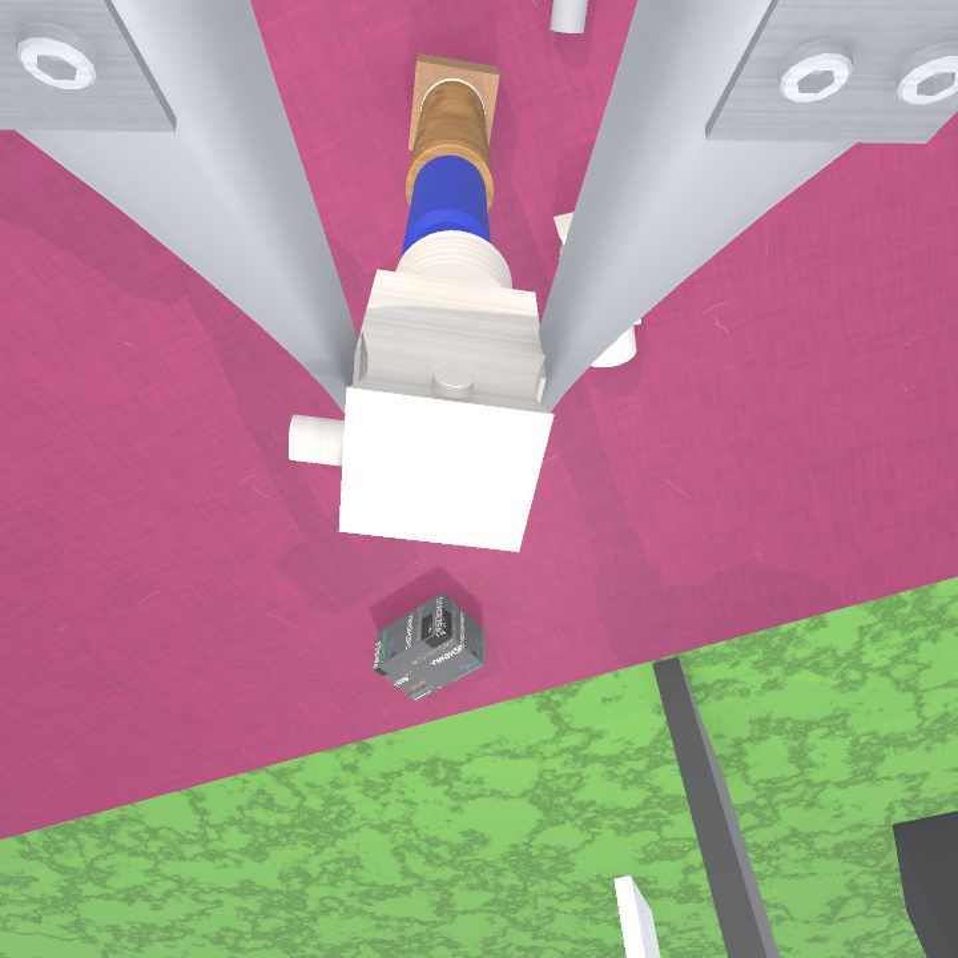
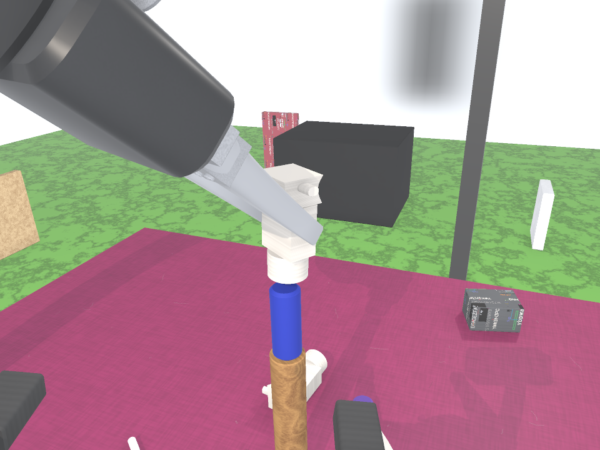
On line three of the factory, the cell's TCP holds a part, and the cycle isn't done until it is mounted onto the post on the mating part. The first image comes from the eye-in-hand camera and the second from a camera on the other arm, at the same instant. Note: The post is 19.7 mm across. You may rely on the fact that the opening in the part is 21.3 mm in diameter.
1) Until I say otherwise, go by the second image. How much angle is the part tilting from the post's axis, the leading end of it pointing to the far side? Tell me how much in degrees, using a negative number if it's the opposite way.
-1

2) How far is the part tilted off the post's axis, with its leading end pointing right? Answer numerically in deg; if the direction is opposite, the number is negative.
-3

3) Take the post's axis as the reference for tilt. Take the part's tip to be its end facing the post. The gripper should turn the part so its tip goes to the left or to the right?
So the tip goes to the right.

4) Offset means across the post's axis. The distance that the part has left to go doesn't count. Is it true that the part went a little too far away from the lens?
Yes

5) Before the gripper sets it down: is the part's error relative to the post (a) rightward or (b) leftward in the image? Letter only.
a

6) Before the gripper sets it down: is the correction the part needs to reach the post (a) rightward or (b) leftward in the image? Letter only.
b

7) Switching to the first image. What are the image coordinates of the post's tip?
[447, 257]

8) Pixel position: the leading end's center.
[453, 288]

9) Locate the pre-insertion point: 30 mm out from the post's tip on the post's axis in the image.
[444, 314]

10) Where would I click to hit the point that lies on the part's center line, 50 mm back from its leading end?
[444, 417]

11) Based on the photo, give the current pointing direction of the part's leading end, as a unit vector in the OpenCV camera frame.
[0.00, -0.62, 0.78]

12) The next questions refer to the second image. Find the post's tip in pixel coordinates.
[284, 286]

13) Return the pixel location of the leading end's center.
[287, 273]

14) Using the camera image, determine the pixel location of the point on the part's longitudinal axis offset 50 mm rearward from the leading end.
[288, 198]

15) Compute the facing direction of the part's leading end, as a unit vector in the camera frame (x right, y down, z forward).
[-0.02, 0.92, 0.39]

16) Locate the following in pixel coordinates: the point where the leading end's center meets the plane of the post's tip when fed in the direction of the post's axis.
[288, 283]

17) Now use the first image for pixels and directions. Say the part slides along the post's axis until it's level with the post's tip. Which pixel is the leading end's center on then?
[453, 276]

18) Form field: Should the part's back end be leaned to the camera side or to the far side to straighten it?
The back end should be leaned 2° to the camera side.
